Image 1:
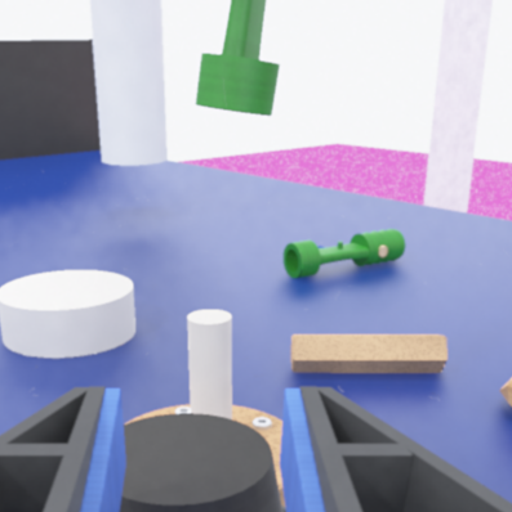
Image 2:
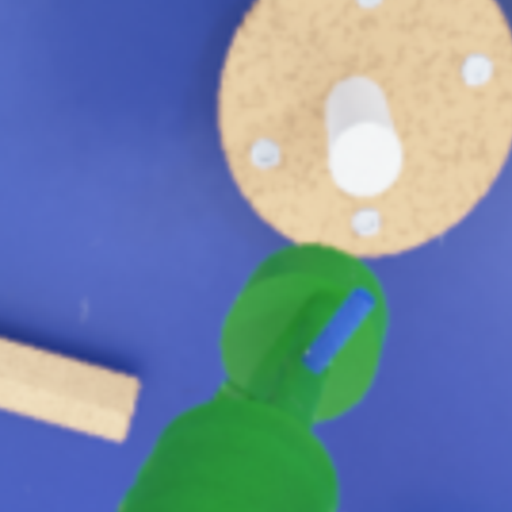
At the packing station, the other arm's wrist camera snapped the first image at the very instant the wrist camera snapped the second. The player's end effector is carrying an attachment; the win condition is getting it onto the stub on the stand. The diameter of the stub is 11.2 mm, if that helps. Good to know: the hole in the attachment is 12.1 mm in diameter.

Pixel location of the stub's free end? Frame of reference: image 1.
[209, 316]
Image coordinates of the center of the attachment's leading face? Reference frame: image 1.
[233, 110]
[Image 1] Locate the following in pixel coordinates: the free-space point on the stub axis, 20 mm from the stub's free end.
[207, 239]
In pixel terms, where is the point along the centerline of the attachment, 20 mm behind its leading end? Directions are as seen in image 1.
[246, 18]
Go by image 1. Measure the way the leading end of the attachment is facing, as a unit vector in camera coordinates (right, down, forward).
[-0.13, 0.92, 0.38]
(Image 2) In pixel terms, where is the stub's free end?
[365, 159]
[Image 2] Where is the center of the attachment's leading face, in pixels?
[313, 315]
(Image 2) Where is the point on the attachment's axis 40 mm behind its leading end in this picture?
[248, 470]
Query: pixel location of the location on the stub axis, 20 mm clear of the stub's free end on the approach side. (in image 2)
[372, 195]
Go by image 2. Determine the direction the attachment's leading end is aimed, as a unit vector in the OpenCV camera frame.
[0.24, -0.52, 0.82]
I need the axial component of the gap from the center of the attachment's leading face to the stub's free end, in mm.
49 mm
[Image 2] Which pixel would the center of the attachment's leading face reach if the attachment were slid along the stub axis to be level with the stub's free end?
[310, 202]
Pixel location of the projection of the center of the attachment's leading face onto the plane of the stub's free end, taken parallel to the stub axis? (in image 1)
[234, 305]
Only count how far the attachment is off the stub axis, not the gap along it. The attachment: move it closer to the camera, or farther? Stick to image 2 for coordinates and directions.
Closer
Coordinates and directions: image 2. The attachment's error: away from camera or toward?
Away from the camera.
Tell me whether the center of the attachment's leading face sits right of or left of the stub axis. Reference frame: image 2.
Left
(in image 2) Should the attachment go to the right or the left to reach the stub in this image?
The right
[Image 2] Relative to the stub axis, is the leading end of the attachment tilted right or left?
Right
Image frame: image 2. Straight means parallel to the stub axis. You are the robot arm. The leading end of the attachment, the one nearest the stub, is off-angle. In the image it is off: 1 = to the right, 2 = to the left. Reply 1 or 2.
1
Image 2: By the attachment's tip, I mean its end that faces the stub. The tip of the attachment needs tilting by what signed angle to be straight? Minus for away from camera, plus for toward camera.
+2°
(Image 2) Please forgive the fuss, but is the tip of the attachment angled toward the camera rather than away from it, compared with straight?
No
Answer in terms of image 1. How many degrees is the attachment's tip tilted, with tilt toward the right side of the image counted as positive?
-9°
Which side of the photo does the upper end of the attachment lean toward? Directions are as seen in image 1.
The right.
